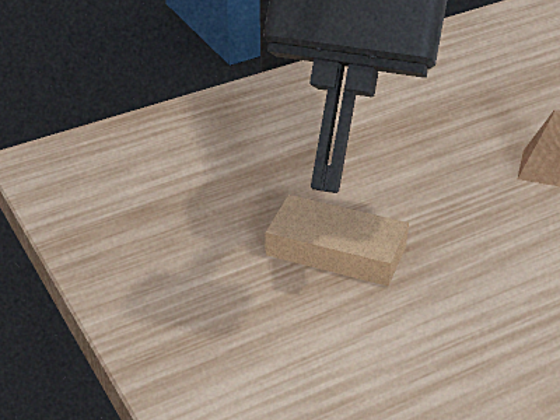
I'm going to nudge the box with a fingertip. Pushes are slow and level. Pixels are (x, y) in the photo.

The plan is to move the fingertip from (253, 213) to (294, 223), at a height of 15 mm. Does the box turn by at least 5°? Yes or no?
No
